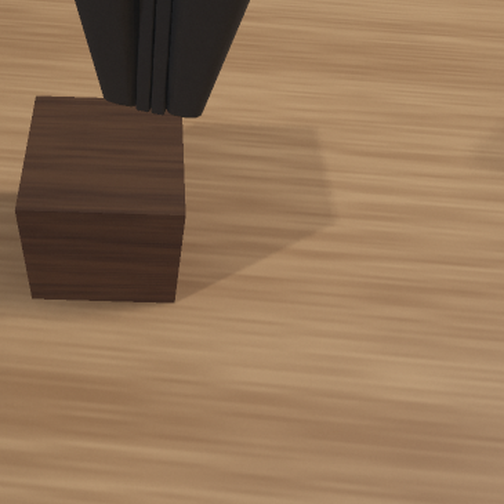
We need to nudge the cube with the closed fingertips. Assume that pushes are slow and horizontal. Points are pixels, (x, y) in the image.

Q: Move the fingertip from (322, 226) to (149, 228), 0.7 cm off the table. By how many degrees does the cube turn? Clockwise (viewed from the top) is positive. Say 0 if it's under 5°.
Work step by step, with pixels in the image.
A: In the image, it goes mostly left.
The center of mass is at (106, 200). Projected to the push's height, it's at (106, 229).
The push's line passes through the center of mass.
Pushing left, through the center of mass, slides it with almost no turn.
Answer: 0
